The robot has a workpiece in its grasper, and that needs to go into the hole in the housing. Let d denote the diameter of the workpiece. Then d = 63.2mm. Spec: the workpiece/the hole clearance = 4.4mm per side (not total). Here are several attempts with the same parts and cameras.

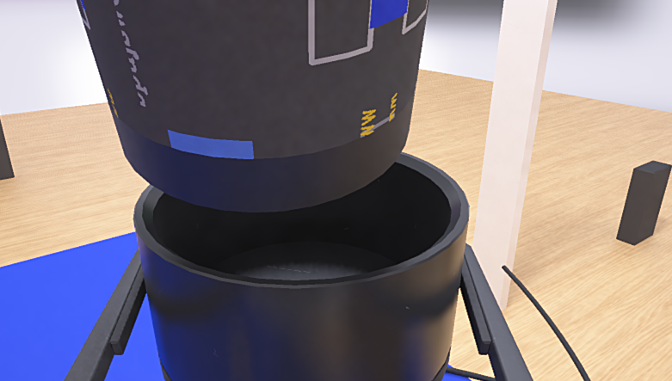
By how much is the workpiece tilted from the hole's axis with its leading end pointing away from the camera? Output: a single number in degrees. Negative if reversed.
16
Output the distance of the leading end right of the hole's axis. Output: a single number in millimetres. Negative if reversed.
-7.7
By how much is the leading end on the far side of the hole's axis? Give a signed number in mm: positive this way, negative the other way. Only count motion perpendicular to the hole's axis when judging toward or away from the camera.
-2.0
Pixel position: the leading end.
(268, 122)
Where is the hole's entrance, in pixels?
(303, 191)
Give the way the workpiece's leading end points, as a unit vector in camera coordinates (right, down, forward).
[-0.01, 0.73, 0.68]
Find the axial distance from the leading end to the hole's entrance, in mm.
18.6 mm

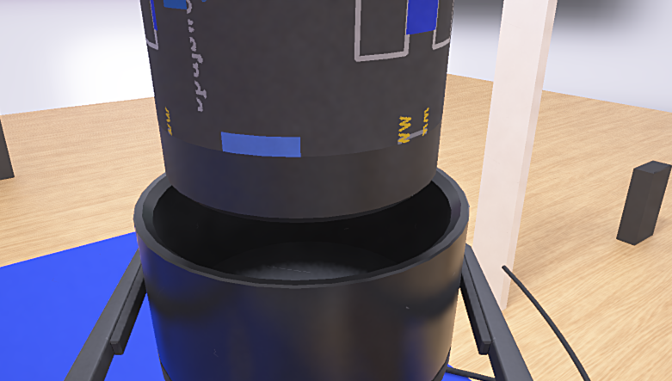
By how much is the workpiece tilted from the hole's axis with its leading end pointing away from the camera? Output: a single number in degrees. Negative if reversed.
0
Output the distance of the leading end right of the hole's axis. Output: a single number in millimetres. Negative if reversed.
0.0
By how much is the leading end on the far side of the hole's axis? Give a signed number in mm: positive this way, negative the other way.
0.0
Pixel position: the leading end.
(302, 164)
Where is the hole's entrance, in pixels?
(303, 191)
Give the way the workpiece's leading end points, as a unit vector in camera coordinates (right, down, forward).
[0.00, 0.89, 0.45]
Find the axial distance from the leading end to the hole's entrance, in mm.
7.3 mm

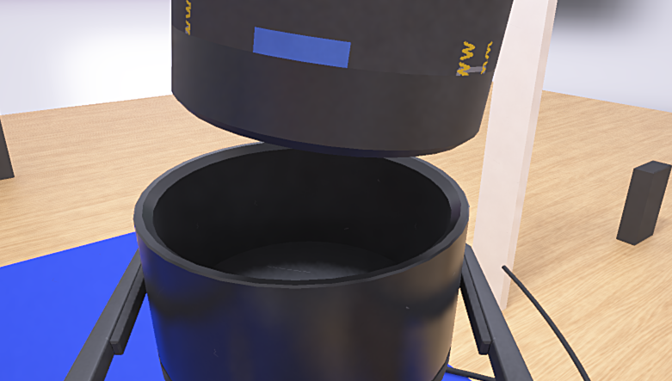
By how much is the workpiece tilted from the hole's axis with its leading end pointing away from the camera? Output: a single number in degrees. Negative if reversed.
-2
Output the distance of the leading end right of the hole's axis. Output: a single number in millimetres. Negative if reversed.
5.4
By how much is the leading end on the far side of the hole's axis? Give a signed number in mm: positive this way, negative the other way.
-8.8
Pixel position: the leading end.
(325, 108)
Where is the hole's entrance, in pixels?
(303, 191)
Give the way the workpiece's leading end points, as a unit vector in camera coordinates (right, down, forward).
[-0.13, 0.90, 0.42]
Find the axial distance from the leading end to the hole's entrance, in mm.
23.6 mm

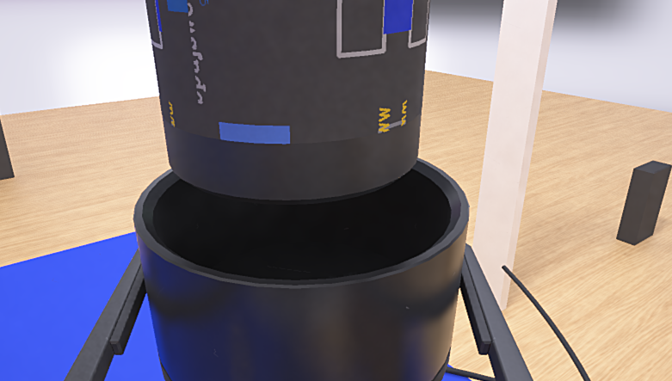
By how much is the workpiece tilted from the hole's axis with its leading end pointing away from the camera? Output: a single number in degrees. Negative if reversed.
-1
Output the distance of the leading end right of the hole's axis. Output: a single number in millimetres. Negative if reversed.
-1.9
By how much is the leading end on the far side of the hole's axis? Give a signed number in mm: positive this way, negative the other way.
11.0
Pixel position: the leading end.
(294, 155)
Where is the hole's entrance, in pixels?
(303, 191)
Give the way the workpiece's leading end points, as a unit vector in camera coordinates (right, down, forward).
[0.00, 0.90, 0.44]
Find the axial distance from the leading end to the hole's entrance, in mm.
5.3 mm
